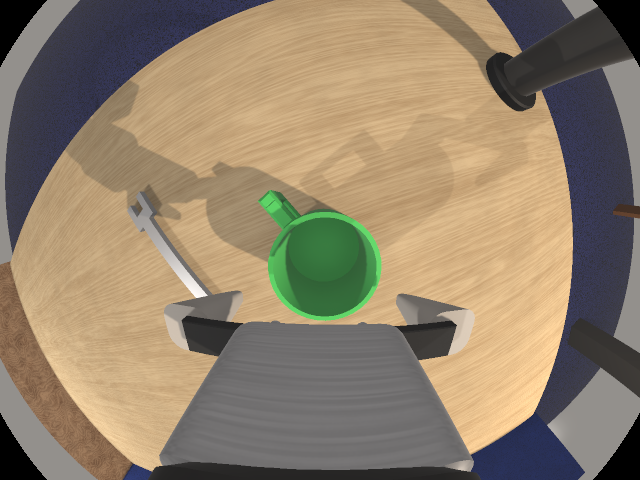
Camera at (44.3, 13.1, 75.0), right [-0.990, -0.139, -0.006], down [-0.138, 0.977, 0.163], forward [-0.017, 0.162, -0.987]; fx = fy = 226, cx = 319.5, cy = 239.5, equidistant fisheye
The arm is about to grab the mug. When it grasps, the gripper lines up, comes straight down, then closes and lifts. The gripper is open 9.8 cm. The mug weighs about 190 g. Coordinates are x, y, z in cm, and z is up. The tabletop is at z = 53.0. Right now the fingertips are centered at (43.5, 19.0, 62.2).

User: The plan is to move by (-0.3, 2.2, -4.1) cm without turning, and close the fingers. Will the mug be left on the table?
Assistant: Yes

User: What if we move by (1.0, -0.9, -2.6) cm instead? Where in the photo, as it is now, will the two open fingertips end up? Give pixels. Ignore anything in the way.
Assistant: (242, 269) and (375, 272)

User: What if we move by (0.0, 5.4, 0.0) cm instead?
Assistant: (243, 359) and (376, 364)
